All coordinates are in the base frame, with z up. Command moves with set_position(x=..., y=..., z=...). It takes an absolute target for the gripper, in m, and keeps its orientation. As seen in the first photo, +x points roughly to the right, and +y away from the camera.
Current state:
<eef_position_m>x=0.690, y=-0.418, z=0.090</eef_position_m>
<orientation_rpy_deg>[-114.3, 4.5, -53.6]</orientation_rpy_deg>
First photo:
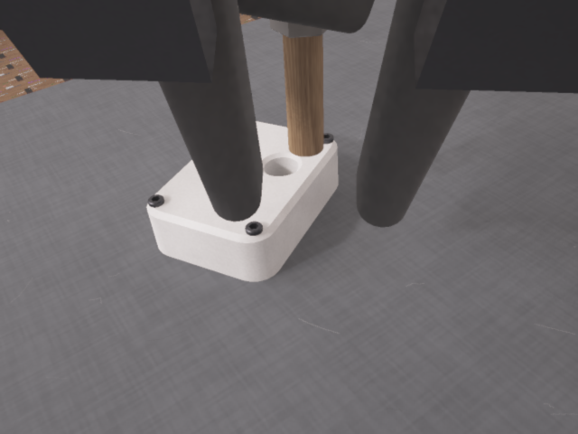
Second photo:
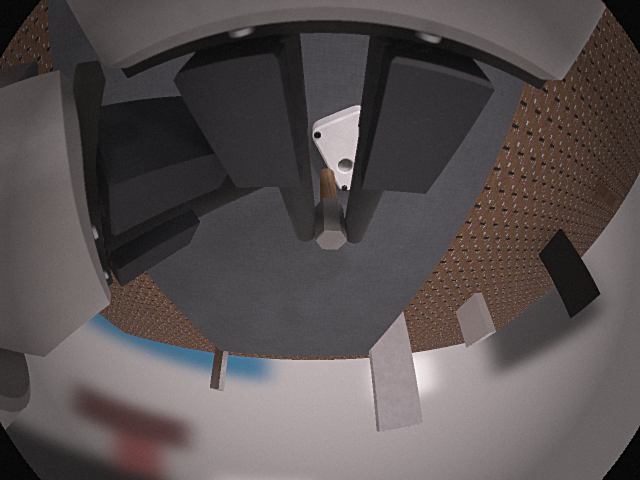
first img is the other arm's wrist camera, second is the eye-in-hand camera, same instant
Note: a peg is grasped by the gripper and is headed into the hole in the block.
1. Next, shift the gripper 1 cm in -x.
set_position(x=0.680, y=-0.418, z=0.090)
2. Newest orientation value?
[-114.3, 4.5, -53.6]
